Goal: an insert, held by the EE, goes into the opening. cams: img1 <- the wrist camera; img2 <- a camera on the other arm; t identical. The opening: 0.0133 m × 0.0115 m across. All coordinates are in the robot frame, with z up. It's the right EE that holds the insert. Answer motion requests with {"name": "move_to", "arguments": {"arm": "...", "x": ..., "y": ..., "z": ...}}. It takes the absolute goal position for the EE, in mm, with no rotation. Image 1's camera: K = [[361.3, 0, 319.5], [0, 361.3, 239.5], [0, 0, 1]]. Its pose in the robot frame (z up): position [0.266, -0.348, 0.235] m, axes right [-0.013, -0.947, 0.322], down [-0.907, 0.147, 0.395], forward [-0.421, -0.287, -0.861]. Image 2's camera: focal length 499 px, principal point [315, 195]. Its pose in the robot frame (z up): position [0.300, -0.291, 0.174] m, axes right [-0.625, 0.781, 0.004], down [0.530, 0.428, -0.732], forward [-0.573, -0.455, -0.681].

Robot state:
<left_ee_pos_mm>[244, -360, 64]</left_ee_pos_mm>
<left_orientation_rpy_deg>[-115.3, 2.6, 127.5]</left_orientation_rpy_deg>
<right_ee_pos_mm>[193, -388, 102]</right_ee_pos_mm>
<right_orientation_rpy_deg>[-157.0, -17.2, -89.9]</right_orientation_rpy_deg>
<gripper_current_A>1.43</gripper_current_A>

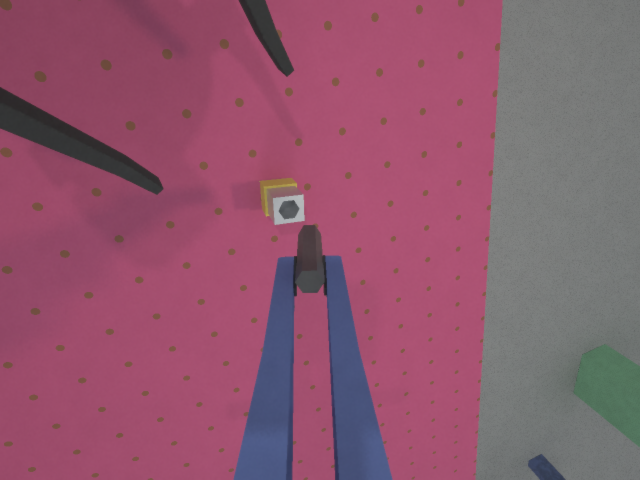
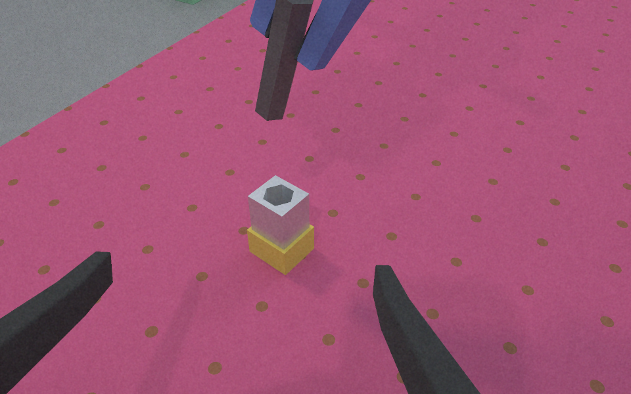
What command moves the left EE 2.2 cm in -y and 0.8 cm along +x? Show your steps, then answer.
Now at [244, -360, 64]
Move by [8, -22, 0]
x: 244 + 8 = 252
y: -360 - 22 = -382
z: 64 + 0 = 64
So: {"name": "move_to", "arguments": {"arm": "left", "x": 252, "y": -382, "z": 64}}
